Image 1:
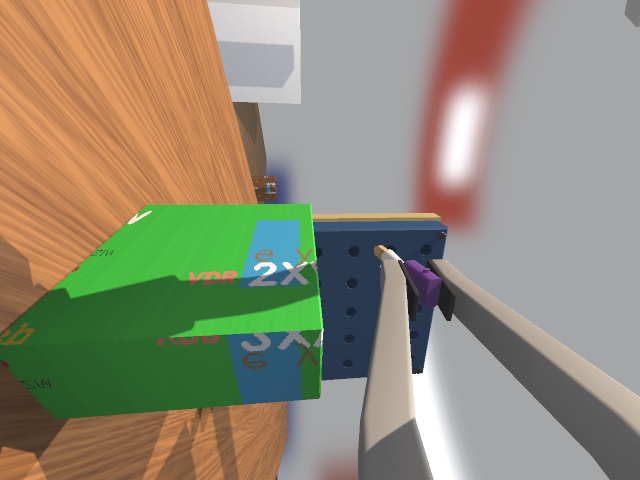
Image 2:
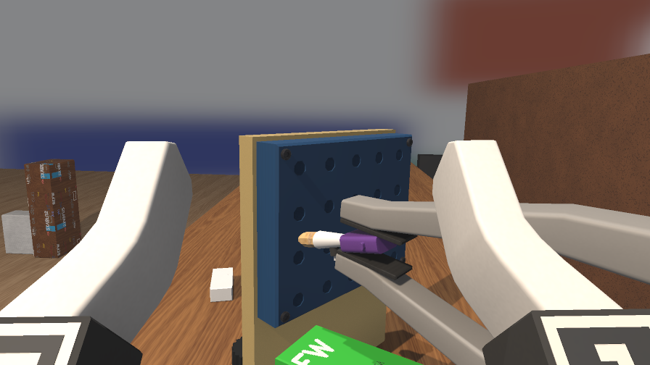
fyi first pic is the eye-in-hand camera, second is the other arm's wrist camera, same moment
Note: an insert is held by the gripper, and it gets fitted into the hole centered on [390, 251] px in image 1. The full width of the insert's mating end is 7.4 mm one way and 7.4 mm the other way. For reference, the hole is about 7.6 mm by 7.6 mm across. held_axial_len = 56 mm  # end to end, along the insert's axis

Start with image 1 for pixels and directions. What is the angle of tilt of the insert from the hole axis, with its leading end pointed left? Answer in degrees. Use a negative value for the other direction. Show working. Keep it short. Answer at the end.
Leading end at [376, 248]
50 mm back along its center line: [425, 287]
If it were straight, that would be at [404, 288]
The difference has a component of 22.7 px right
At about 1.99 px/mm, that's 22.7 / 1.99 = 11.4 mm
Its rear end leans asin(11.4 / 50) = 13° that way, so its leading end points left
=> 13

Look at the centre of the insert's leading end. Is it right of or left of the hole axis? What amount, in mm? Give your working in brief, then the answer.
Leading end at [376, 248], hole at [390, 251]
Gap along the axis ≈ 6.1 mm
Pushed straight in, it lands at [374, 245]
Its miss has a component of 17.0 px left
Scale that way ≈ 1.44 px/mm
Offset = 17.0 / 1.44 = 11.8 mm
=> 11.8 mm left

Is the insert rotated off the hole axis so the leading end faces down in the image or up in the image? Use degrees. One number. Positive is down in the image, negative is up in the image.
-1

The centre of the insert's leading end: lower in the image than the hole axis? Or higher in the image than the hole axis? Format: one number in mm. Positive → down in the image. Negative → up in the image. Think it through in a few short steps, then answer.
Leading end at [376, 248], hole at [390, 251]
Gap along the axis ≈ 6.1 mm
Pushed straight in, it lands at [374, 245]
Its miss has a component of 6.6 px up in the image
Scale that way ≈ 1.37 px/mm
Offset = 6.6 / 1.37 = 4.8 mm
=> -4.8
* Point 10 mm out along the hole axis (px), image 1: [395, 257]
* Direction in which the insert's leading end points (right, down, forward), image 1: [-0.33, -0.34, 0.88]
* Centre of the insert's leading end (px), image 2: [300, 239]
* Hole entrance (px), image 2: [299, 214]
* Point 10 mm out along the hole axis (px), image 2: [312, 217]
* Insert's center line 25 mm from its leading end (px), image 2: [335, 240]
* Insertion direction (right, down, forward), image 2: [-0.72, -0.13, 0.68]
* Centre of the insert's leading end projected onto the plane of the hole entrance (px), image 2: [293, 236]

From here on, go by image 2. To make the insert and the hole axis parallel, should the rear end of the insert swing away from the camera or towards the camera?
Away

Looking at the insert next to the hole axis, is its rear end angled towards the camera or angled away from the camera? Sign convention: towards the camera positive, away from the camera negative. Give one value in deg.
5
